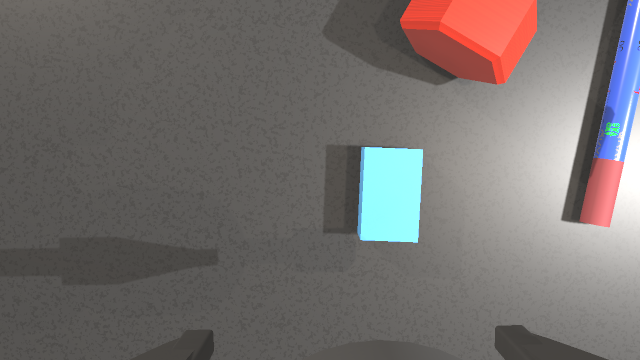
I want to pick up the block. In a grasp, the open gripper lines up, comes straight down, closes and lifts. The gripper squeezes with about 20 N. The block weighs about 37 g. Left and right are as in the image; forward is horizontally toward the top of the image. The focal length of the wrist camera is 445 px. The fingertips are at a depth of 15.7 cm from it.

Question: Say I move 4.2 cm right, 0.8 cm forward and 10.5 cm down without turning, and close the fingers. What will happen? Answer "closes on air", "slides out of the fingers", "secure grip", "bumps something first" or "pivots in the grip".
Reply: closes on air
